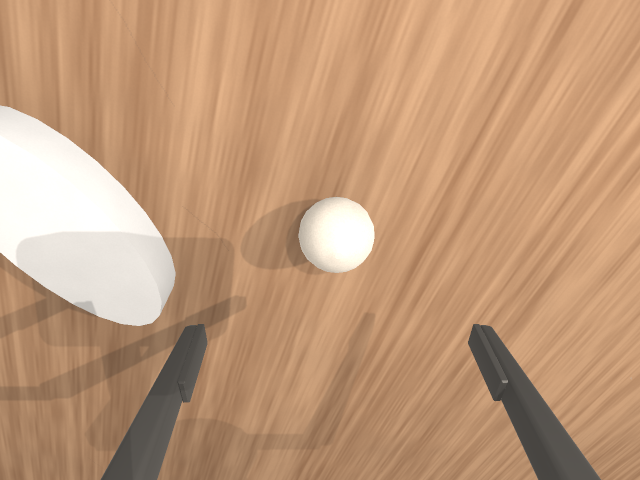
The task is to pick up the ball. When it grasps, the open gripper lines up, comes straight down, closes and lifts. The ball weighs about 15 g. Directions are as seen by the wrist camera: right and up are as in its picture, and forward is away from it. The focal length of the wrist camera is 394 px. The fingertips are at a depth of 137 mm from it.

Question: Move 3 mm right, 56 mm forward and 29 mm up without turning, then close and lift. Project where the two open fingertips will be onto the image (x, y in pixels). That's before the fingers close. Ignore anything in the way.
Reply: (245, 247) and (432, 248)

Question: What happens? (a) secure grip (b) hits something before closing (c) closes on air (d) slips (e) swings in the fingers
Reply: a
